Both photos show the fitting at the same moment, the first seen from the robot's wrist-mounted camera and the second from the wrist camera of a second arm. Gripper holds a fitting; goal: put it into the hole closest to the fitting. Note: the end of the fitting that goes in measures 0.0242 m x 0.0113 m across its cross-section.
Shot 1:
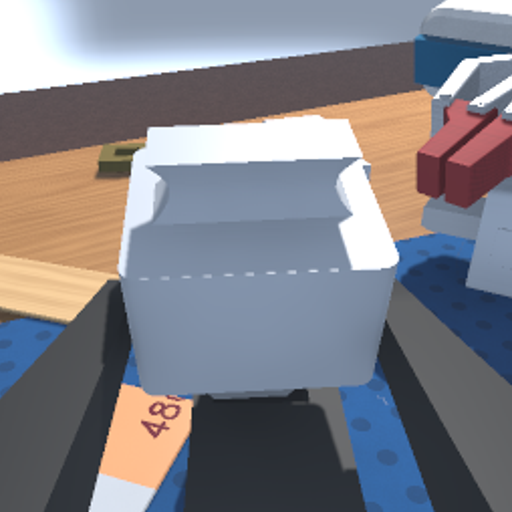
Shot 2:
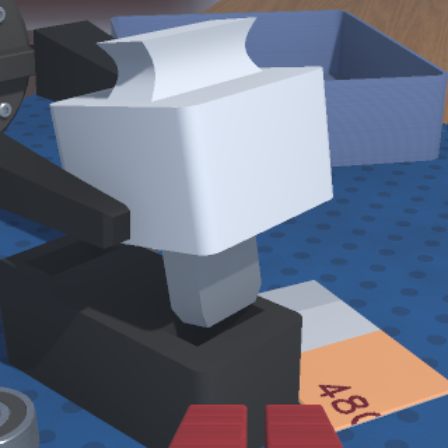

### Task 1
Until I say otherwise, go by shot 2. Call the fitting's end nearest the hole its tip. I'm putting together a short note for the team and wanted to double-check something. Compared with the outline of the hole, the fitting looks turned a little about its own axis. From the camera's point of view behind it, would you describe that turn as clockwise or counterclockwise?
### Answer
Counterclockwise

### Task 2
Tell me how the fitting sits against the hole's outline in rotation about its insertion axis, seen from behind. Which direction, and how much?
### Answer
Counterclockwise, 3 degrees

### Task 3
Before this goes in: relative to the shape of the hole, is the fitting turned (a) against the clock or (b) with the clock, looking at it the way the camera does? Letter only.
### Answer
a

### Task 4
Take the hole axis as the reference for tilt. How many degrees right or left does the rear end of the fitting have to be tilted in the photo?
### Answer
7° right.

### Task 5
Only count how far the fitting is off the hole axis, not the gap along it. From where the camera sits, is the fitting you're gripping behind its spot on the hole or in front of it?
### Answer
Behind

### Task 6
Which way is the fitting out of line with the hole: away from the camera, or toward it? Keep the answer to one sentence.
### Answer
It is out of line away from the camera.

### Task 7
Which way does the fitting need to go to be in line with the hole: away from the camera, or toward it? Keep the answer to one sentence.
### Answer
It needs to go toward the camera.

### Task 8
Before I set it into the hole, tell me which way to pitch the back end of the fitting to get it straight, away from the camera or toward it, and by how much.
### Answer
Toward the camera by 7°

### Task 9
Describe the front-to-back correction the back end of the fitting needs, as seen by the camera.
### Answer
Leaning toward the camera

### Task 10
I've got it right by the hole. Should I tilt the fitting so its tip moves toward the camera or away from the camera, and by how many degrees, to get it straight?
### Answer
Tip away from the camera, 7°

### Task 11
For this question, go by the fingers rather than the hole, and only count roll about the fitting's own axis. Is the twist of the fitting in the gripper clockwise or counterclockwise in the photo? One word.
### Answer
counterclockwise

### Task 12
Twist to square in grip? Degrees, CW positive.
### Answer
+3°

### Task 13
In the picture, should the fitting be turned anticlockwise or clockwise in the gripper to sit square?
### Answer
clockwise

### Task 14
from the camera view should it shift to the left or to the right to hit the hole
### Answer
to the left
